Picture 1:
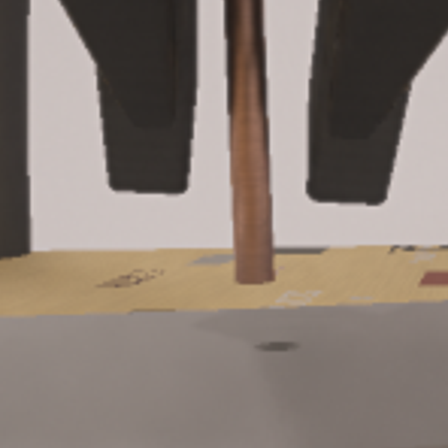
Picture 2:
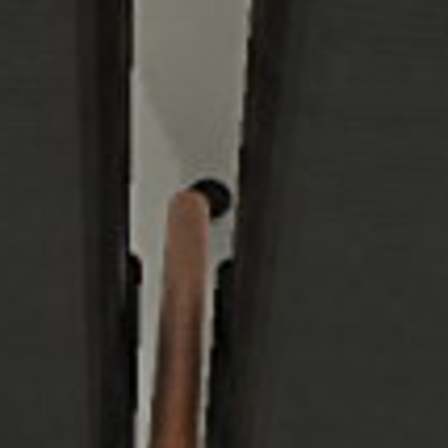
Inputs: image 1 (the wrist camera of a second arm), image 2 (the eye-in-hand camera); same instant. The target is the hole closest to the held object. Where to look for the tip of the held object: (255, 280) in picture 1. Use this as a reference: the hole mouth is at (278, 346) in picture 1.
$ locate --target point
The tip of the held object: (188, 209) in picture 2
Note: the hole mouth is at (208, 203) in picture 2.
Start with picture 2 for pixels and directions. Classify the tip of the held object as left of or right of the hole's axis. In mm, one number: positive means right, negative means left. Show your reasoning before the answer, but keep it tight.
Leading end at (188, 209), hole at (208, 203)
Gap along the axis ≈ 7.1 mm
Pushed straight in, it lands at (189, 186)
Its miss has a component of 20.2 px left
Scale that way ≈ 9.19 px/mm
Offset = 20.2 / 9.19 = 2.2 mm
So: -2.2

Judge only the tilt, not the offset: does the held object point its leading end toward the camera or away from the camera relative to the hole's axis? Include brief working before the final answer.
Leading end at (188, 209)
50 mm back along its center line: (173, 443)
If it were straight, that would be at (178, 416)
The difference has a component of 27.6 px away from the camera
At about 10.76 px/mm, that's 27.6 / 10.76 = 2.6 mm
Its tail end leans asin(2.6 / 50) = 3° that way, so its leading end points toward the camera
So: toward

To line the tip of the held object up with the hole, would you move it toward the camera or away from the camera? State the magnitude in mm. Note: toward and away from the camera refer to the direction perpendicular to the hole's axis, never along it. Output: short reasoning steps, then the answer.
Picture 2: leading end at (188, 209), hole at (208, 203)
Picture 1: leading end at (255, 280), hole at (278, 346)
Let g be the gap along the axis, d the offset away from picture 2's camera, and s the offset to the right in picture 2
s ≈ -2.2 mm
In picture 2 it looks 0.7 mm out along the axis: 0.33 g + 0.94 d + 0.01 s = 0.7
In picture 1 it looks 7.3 mm out along the axis: 0.98 g - 0.18 d + 0.01 s = 7.3
Solving: g = 7.2 mm, d = -1.7 mm
So: away, 1.7 mm
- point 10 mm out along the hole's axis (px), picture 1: (275, 255)
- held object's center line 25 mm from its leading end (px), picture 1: (245, 52)
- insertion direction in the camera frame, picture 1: [0.03, 1.00, 0.09]
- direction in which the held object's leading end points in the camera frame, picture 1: [0.04, 0.99, 0.14]
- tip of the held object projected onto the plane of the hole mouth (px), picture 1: (257, 344)

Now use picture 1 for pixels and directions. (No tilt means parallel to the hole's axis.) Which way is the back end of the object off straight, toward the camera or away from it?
Toward the camera, by 3°.

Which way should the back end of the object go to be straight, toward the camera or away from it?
Away from the camera, by 3°.
